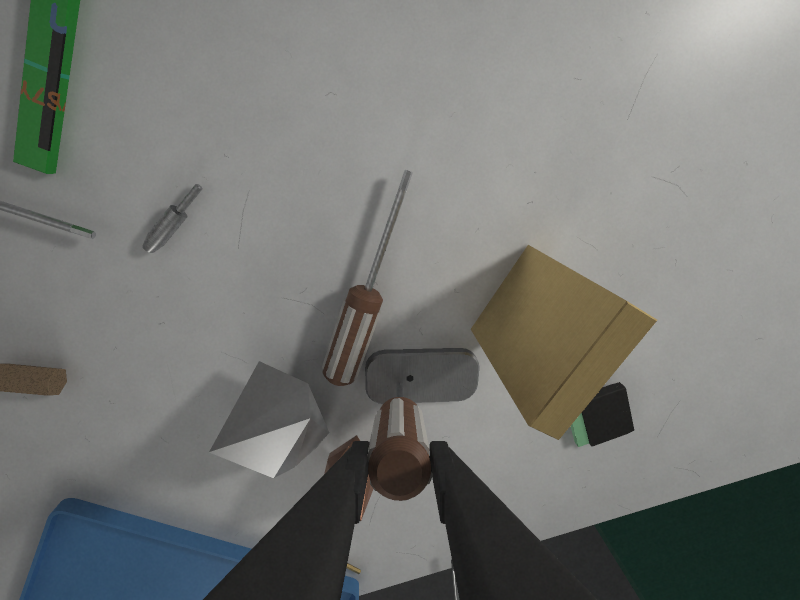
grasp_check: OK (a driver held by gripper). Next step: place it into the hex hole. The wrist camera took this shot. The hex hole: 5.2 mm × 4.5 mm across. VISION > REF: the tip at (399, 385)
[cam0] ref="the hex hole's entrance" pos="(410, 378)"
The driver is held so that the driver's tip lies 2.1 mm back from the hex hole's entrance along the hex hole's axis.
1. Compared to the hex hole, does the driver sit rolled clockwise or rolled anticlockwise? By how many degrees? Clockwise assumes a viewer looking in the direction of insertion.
Can't tell exactly from this view: probably between 27 degrees clockwise and 12 degrees anticlockwise. A closer look or another angle would help.
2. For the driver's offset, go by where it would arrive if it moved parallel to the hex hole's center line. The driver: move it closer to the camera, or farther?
Closer
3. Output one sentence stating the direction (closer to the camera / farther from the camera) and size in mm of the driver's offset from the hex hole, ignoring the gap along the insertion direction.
The driver is 3 mm farther from the camera.
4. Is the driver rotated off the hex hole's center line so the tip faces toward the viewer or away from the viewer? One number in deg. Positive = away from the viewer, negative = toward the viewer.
21
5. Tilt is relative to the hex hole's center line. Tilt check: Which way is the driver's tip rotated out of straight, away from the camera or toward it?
The tip is rotated 21° away from the camera.
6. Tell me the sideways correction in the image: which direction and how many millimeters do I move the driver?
Right, 7 mm
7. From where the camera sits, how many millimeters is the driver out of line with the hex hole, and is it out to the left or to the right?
7 mm, to the left
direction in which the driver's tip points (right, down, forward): [0.00, 0.00, 1.00]
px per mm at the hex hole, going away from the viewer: 1.4
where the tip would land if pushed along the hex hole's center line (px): (399, 383)
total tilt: 21 degrees
